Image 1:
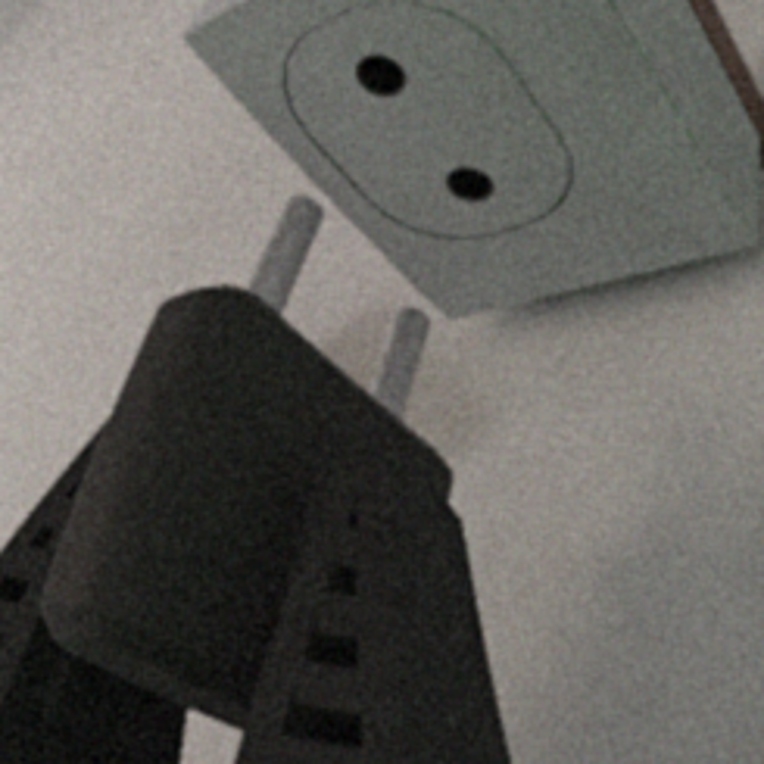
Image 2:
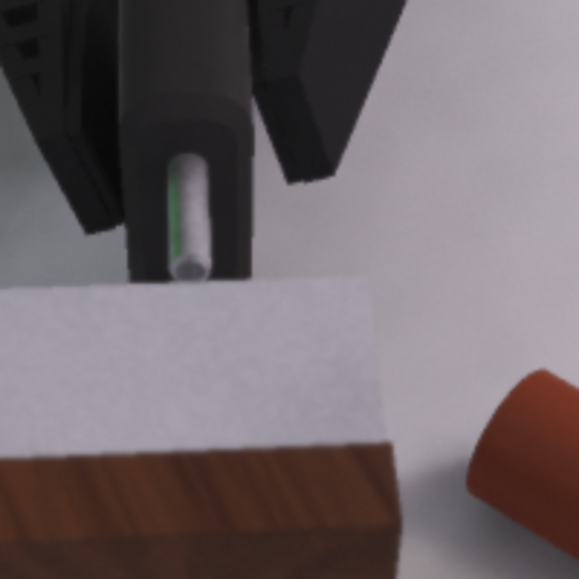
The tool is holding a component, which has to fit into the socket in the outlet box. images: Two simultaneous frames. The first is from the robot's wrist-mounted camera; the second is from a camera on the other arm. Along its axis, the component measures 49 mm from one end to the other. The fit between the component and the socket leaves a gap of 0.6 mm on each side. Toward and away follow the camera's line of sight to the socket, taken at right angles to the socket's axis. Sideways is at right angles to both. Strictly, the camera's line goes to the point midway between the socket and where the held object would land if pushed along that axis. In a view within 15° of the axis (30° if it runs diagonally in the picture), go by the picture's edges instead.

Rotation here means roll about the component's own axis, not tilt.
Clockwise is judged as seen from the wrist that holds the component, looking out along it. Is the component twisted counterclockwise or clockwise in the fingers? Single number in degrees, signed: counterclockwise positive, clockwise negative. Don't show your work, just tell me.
17.3
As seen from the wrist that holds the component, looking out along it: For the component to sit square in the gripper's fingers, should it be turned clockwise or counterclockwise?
Clockwise
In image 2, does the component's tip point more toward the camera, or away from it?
Toward
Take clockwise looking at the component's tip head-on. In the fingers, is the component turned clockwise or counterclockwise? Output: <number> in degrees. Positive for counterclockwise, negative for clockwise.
-17.3
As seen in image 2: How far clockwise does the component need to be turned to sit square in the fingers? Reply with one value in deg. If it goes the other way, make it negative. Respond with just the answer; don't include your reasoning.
-17.3
